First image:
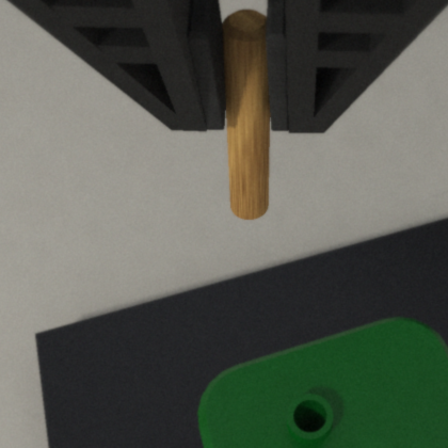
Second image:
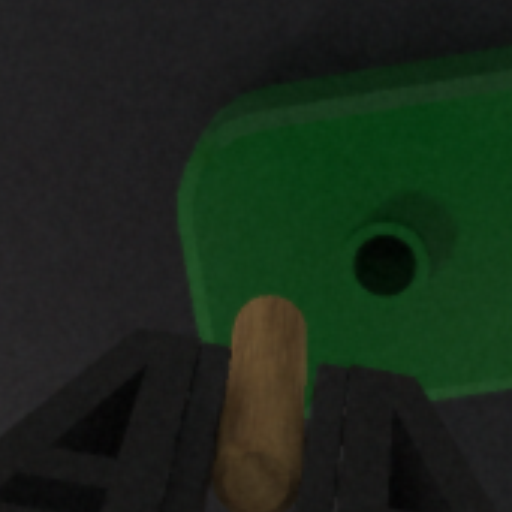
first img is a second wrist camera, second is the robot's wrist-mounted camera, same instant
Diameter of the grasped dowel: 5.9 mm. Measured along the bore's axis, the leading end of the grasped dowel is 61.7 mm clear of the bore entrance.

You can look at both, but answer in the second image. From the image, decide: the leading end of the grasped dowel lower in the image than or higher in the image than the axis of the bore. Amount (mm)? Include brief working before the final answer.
Tip at (270, 328), bore at (385, 265)
Gap along the axis ≈ 61.7 mm
Pushed straight in, it lands at (301, 179)
Its miss has a component of 84.3 px toward the top of the picture
Scale that way ≈ 8.85 px/mm
Offset = 84.3 / 8.85 = 9.5 mm
Answer: 9.5 mm higher

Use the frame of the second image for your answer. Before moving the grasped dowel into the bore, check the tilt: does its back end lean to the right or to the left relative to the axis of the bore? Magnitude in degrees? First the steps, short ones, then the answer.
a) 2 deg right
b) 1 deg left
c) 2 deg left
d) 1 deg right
Tip at (270, 328)
30 mm back along its center line: (259, 447)
If it were straight, that would be at (245, 445)
The difference has a component of 13.9 px to the right
At about 14.69 px/mm, that's 13.9 / 14.69 = 0.9 mm
Its back end leans asin(0.9 / 30) = 2° that way, so its tip points to the left
Answer: a
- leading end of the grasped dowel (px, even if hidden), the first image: (249, 207)
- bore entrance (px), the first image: (310, 415)
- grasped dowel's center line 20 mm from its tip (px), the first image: (248, 118)
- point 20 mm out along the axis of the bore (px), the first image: (312, 374)
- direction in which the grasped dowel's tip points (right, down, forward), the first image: [-0.07, 0.66, 0.75]
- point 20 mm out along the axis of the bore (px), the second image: (384, 312)
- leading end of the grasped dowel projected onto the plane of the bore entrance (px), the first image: (260, 379)
